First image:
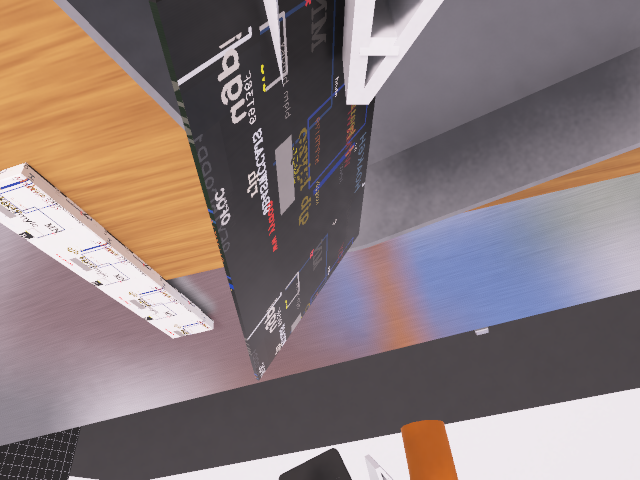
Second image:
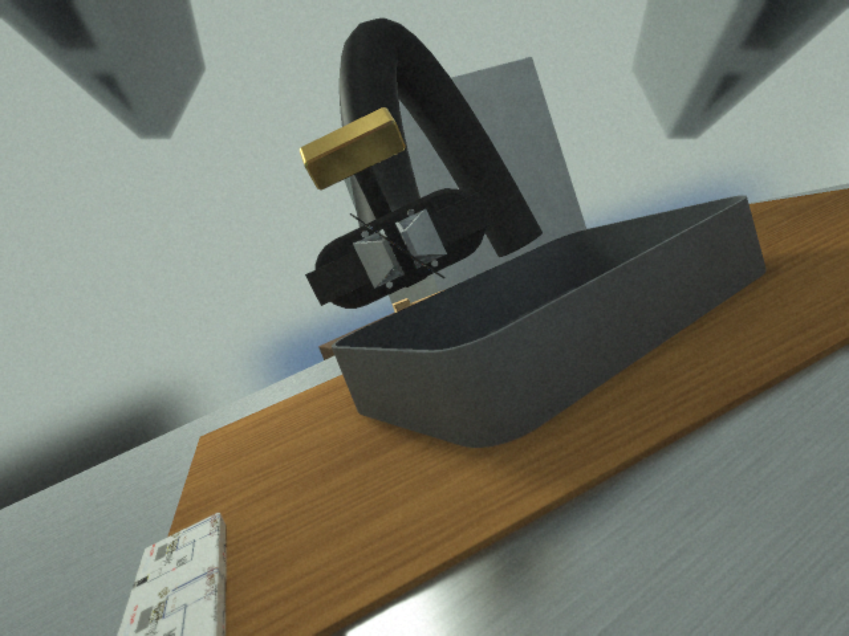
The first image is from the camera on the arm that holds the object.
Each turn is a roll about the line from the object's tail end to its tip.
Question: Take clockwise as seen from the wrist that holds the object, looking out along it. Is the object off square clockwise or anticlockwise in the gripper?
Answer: clockwise
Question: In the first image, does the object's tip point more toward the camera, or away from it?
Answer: away
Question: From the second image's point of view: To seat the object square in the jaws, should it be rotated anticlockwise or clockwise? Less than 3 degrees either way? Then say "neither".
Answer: clockwise
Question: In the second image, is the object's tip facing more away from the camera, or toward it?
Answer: toward
